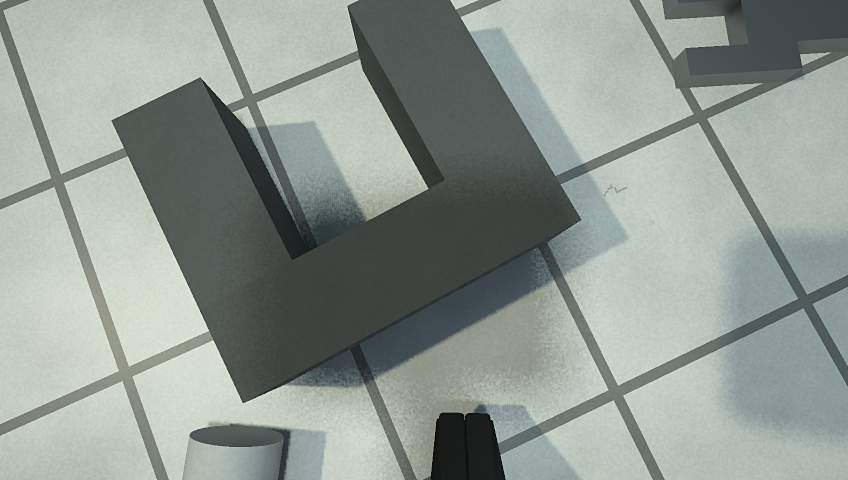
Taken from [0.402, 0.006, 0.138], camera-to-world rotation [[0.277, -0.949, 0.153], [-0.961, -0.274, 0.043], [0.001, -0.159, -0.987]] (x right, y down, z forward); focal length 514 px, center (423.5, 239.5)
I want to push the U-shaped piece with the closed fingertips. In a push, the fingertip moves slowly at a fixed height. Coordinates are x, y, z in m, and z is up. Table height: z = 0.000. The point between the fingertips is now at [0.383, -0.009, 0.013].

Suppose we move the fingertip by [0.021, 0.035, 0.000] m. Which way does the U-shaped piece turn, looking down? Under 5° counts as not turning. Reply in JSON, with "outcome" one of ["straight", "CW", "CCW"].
{"outcome": "CW"}

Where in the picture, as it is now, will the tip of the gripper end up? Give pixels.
[347, 294]

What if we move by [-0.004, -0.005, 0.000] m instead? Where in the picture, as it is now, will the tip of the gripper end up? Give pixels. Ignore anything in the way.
[478, 446]

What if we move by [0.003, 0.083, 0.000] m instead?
[135, 309]

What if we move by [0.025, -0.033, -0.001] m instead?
[624, 354]

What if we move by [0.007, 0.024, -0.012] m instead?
[377, 358]
